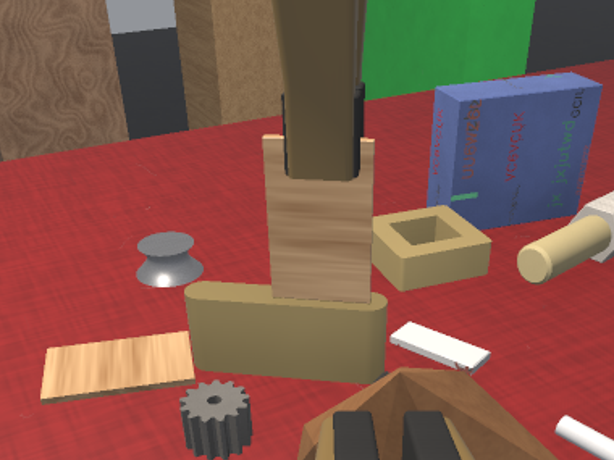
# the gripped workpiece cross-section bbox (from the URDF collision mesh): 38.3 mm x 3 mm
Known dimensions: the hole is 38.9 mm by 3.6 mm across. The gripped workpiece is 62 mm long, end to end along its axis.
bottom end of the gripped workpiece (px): (321,298)
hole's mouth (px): (322,298)
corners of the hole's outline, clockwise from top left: (275,292), (371,299), (370,303), (273,297)
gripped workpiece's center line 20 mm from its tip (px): (320,251)
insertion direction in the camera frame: [0.01, 0.80, 0.61]
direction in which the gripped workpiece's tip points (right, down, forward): [0.01, 0.80, 0.60]
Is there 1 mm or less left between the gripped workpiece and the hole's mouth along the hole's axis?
no
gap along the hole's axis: 2.7 mm
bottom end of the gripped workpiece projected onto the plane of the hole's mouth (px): (321,304)
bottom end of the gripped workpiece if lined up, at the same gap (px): (322,292)
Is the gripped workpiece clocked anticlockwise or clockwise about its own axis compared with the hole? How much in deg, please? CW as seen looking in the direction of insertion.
0°
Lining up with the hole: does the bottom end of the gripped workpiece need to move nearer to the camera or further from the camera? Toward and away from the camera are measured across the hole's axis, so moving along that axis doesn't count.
further
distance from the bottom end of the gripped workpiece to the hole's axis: 5.0 mm
